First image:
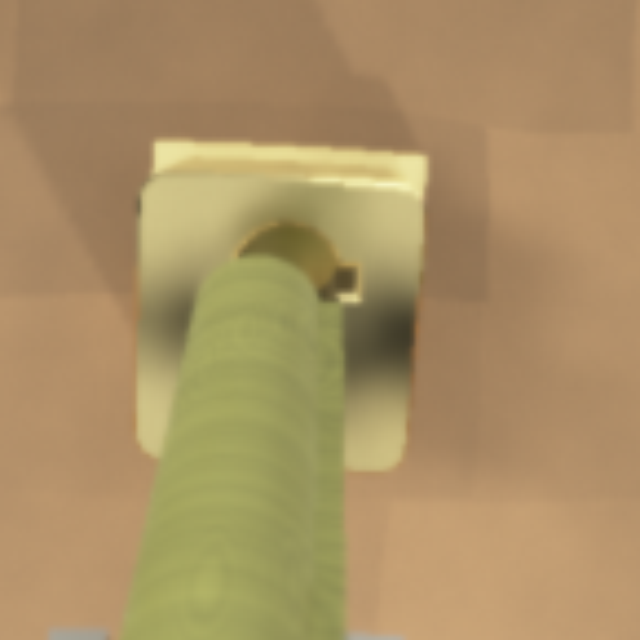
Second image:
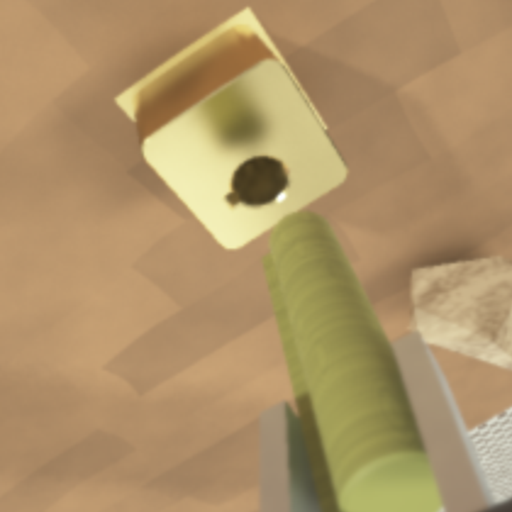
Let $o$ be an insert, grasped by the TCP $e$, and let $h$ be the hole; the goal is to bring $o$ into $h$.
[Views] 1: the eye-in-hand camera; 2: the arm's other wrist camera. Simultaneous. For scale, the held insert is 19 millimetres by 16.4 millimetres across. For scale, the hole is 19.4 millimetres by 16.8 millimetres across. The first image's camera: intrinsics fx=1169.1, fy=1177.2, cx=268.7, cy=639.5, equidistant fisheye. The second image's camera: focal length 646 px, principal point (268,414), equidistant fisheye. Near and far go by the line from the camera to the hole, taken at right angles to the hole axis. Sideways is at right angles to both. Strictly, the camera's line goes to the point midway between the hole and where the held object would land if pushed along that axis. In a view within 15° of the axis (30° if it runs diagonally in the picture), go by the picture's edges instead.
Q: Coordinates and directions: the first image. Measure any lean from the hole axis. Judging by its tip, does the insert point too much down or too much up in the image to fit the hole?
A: up

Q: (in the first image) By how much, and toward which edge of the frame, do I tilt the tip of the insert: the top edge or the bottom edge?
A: 14° toward the bottom edge
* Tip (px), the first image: (258,310)
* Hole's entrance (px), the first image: (286,277)
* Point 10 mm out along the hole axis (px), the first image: (285,288)
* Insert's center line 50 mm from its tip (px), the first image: (230,536)
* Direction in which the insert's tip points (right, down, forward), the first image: [0.05, -0.66, 0.75]
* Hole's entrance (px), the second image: (260,182)
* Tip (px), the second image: (301,240)
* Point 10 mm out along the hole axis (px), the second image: (269,199)
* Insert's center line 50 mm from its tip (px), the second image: (342,344)
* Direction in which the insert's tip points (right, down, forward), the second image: [-0.11, -0.62, 0.78]
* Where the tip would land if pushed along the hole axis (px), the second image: (270,179)
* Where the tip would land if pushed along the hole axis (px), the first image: (268,272)

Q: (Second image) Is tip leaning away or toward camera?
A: away
